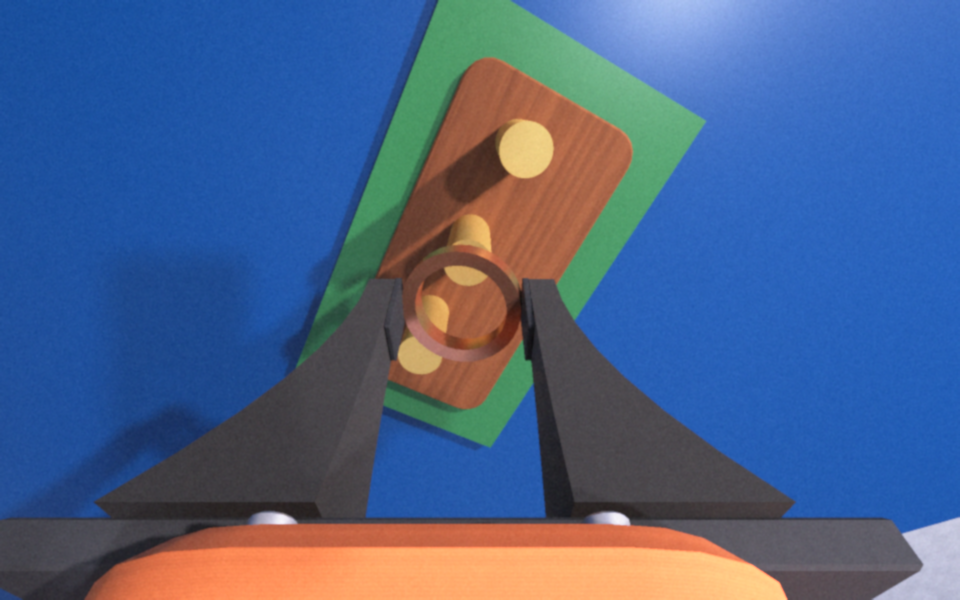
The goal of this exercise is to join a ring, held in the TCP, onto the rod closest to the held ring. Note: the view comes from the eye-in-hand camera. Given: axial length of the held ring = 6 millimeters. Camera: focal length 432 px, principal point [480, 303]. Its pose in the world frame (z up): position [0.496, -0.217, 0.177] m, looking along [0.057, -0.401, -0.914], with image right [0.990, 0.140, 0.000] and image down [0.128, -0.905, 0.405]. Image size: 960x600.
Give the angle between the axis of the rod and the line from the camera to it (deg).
19°
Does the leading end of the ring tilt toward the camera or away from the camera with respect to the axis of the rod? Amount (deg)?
Toward, 1°
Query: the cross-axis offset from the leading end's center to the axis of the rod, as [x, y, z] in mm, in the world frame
[0.2, -1.2, 0.0]
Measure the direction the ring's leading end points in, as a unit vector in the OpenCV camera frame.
[0.14, -0.41, 0.90]
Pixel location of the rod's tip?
[467, 263]
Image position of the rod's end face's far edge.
[465, 285]
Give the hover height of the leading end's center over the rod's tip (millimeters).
31.6 mm
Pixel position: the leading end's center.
[464, 299]
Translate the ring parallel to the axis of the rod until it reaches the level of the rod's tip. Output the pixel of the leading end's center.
[467, 259]
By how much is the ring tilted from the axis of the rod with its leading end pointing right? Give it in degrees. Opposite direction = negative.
8
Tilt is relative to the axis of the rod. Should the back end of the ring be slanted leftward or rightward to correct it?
It should be slanted rightward.
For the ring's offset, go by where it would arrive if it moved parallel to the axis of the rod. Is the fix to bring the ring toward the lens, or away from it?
Away from the lens, 1.2 mm.
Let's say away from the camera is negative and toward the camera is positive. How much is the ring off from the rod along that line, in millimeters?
+1.2 mm
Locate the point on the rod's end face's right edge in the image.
[491, 265]
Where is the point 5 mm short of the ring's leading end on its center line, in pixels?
[460, 308]
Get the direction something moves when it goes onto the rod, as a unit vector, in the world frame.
[0.00, 0.00, -1.00]
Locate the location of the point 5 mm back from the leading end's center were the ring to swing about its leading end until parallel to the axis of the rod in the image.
[463, 308]
